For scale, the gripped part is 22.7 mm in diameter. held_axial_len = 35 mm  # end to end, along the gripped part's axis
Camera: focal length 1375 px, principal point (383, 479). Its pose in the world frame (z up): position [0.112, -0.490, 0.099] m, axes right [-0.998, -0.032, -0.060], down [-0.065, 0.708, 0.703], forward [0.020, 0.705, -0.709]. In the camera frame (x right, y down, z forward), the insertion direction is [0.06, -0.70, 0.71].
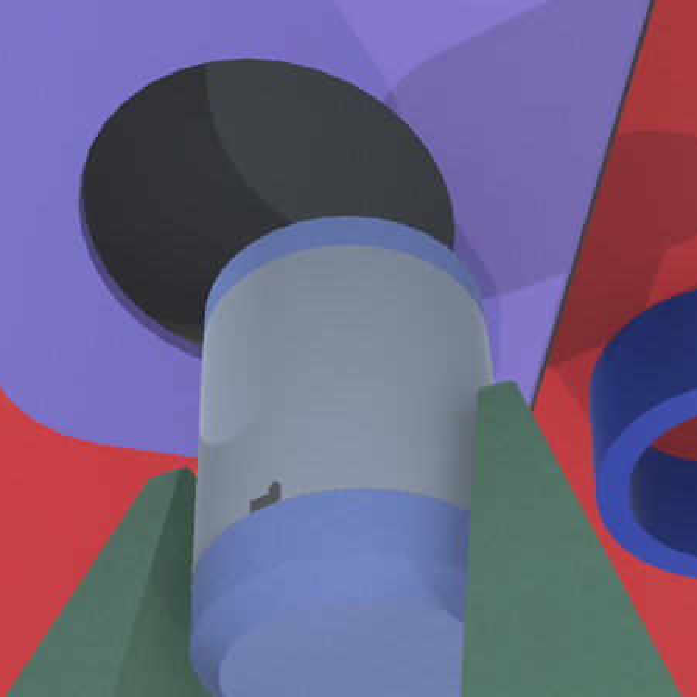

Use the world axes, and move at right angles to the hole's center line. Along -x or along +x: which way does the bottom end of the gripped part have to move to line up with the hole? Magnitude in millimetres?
+x, 7.4 mm

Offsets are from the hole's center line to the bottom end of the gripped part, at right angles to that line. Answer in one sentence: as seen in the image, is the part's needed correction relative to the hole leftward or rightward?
Its needed correction is leftward.

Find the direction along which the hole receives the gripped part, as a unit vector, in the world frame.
[0.00, 0.00, -1.00]

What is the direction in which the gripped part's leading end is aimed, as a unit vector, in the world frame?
[0.11, -0.11, -0.99]

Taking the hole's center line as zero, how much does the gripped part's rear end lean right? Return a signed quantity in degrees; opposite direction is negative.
7

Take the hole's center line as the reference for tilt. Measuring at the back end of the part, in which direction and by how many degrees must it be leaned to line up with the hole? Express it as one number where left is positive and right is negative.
+7°

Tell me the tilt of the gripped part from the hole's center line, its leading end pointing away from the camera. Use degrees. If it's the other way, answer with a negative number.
-5

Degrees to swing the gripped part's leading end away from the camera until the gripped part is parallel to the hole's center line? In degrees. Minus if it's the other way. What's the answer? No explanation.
5

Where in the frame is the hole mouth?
(266, 232)

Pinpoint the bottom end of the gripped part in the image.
(344, 307)

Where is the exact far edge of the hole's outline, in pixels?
(246, 372)

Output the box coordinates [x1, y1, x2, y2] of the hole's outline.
[80, 59, 454, 375]

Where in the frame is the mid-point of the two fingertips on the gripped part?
(344, 451)

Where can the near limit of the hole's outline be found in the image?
(290, 63)

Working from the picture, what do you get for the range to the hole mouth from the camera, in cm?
12.1 cm

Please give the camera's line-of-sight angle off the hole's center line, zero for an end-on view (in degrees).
36°

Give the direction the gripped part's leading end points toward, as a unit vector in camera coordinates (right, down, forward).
[-0.05, -0.78, 0.63]

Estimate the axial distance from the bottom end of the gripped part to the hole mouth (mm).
8.4 mm

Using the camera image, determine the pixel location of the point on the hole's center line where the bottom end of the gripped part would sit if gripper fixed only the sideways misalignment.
(254, 291)

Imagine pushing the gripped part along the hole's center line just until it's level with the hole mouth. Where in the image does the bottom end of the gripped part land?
(351, 247)

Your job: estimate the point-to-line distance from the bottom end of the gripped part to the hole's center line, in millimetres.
7.5 mm
